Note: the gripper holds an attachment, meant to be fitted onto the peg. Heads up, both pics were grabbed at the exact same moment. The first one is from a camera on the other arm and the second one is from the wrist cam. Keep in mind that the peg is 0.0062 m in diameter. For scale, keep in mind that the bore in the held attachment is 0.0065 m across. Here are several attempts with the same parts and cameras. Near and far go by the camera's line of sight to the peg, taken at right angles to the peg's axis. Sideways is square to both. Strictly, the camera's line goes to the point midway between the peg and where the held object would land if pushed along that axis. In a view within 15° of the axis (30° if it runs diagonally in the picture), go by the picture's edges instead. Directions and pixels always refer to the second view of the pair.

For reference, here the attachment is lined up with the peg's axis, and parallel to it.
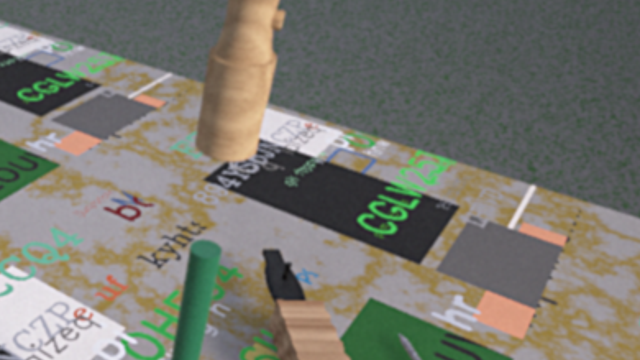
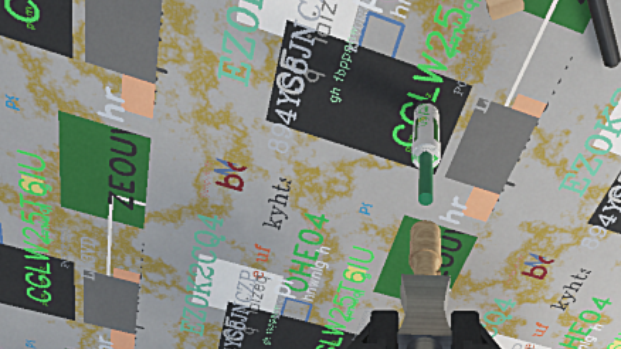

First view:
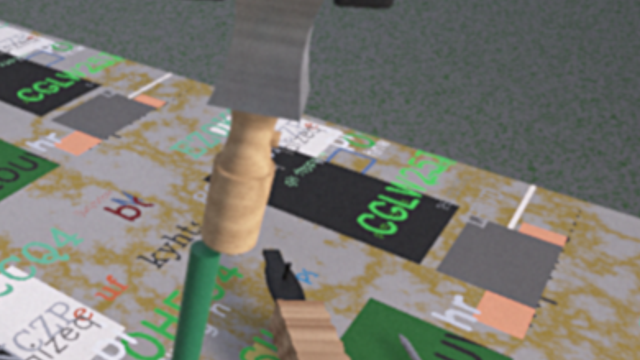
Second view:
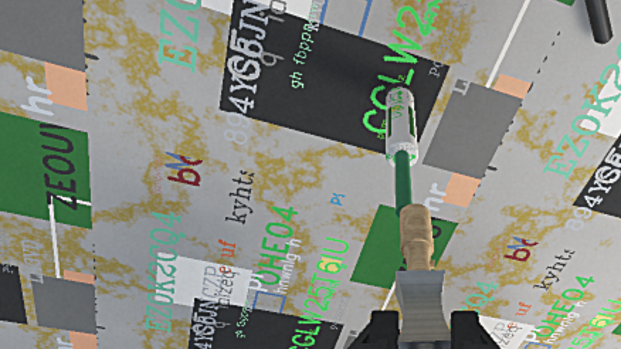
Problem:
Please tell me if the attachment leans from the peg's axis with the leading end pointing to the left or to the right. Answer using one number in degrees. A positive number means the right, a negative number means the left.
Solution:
0

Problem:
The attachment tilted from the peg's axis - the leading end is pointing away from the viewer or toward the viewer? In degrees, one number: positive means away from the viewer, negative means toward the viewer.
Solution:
-4

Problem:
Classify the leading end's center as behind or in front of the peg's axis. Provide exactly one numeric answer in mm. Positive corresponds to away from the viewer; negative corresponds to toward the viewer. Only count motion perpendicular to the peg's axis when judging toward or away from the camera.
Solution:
-1.3
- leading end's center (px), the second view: (414, 214)
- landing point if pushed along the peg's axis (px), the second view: (414, 208)
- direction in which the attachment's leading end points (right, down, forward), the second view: [-0.06, -0.65, 0.76]
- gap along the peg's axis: 2.9 mm

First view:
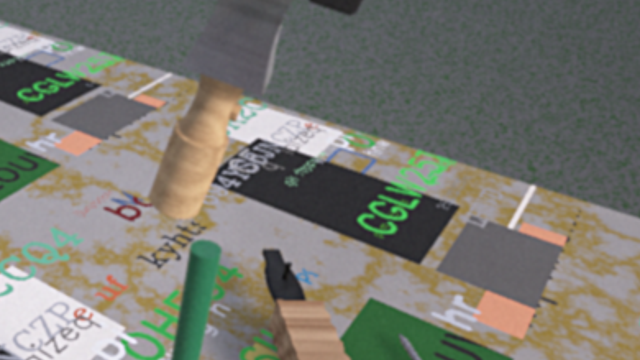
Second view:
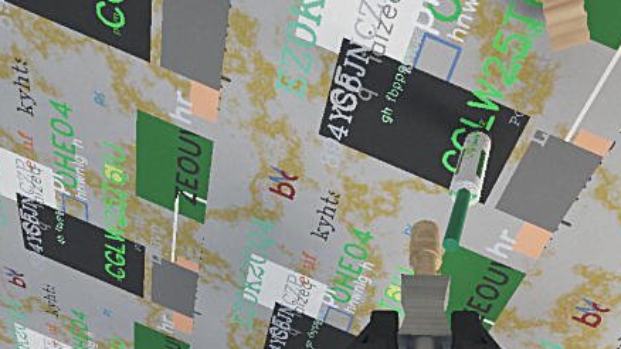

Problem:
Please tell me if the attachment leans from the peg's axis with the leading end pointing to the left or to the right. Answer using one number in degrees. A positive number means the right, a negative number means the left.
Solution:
-11

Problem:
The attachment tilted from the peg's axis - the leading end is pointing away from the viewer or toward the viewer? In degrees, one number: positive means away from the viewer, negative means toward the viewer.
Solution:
+3

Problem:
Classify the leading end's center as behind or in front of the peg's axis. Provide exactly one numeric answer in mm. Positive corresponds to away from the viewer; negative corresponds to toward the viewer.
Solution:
-5.4
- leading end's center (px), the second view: (425, 232)
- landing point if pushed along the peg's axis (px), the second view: (427, 225)
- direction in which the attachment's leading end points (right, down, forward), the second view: [0.01, -0.51, 0.86]
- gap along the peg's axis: 4.0 mm

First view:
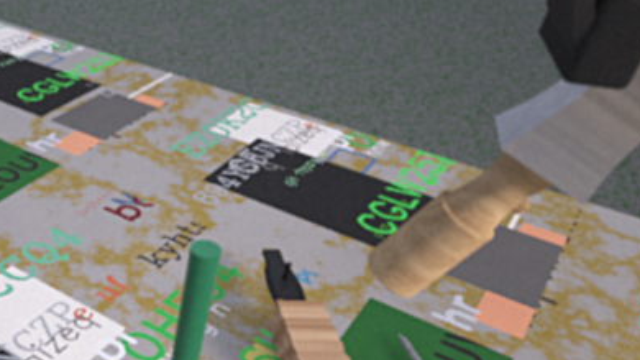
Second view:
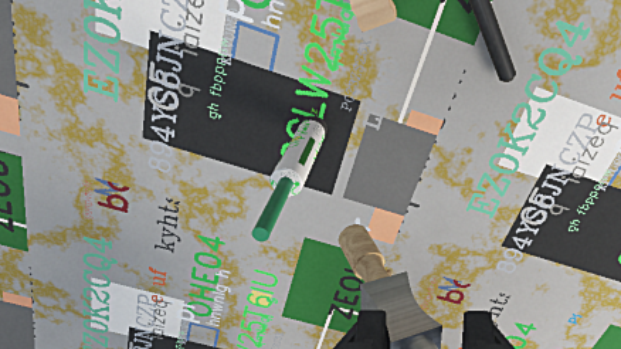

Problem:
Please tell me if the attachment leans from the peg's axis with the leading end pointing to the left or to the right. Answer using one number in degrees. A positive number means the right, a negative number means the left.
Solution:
-24

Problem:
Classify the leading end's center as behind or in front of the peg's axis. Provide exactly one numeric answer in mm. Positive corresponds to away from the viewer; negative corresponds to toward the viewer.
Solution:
-13.8
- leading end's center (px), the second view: (352, 236)
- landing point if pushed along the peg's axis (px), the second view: (353, 232)
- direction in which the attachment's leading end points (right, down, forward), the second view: [-0.43, -0.48, 0.76]
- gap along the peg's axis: 2.4 mm
